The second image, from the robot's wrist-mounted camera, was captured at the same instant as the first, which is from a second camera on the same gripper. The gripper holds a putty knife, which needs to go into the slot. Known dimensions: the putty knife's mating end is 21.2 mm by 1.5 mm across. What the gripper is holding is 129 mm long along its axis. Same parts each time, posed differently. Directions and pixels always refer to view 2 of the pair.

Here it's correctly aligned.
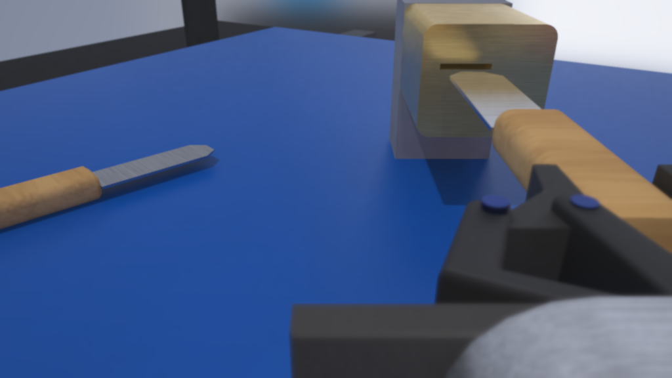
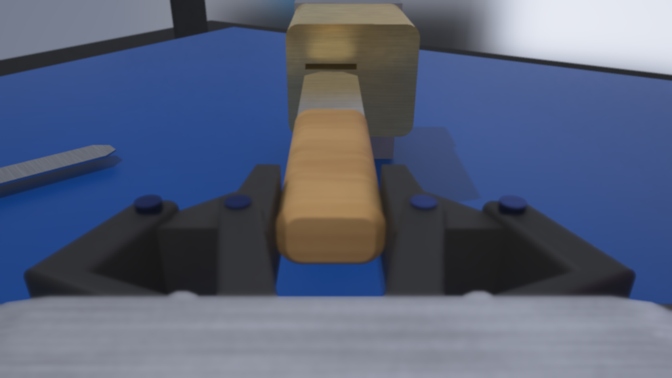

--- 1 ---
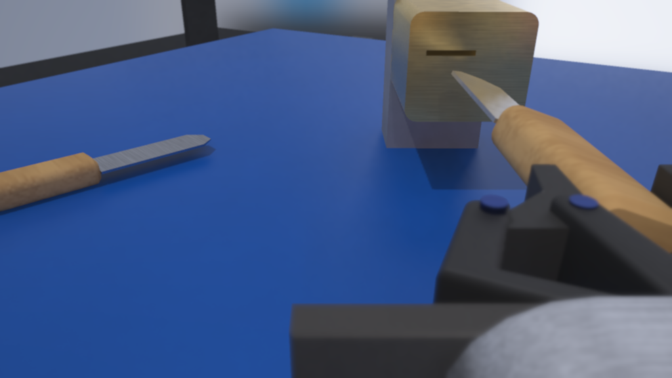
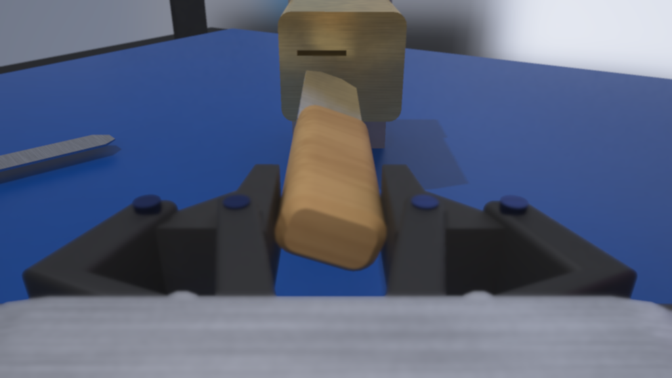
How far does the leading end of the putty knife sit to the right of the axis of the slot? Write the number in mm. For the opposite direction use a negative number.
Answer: +4.2
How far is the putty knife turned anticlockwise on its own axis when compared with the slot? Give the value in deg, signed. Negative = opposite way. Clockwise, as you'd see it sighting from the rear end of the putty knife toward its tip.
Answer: -19
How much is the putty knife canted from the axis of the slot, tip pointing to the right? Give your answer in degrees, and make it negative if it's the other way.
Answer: 0
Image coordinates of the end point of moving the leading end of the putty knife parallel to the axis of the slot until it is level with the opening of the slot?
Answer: [331, 64]

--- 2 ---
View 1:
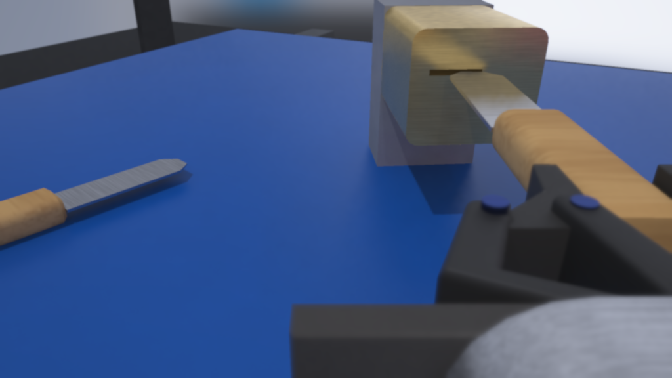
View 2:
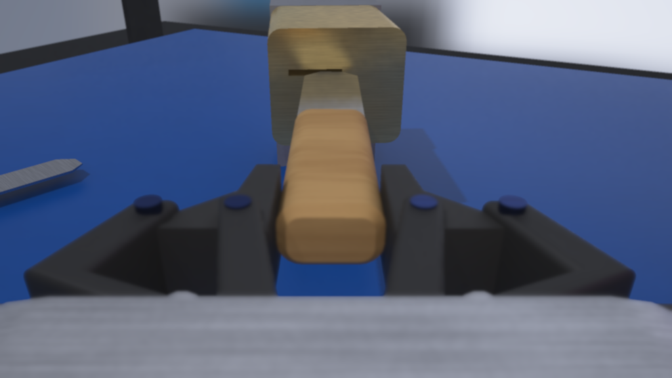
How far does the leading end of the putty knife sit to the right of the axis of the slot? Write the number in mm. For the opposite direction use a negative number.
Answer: +6.4
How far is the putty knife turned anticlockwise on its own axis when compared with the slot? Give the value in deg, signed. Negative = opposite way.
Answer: 0
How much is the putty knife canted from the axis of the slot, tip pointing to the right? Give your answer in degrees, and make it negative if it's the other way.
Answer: +5
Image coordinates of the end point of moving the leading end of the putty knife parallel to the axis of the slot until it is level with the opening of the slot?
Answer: [330, 72]

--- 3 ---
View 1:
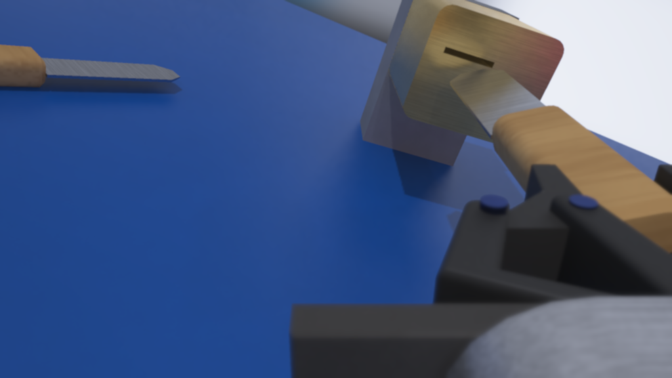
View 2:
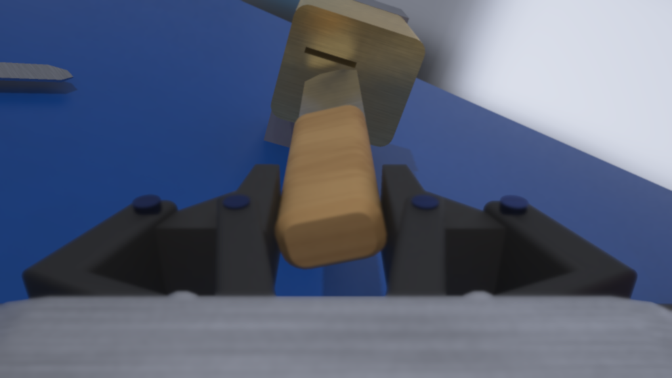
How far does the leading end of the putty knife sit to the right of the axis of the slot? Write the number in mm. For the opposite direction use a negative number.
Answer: +0.2
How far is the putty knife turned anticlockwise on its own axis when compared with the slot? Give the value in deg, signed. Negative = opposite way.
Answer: +30
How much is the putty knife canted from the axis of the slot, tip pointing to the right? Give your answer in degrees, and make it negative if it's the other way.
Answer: 0
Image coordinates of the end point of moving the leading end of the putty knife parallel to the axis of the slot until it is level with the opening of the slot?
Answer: [331, 69]
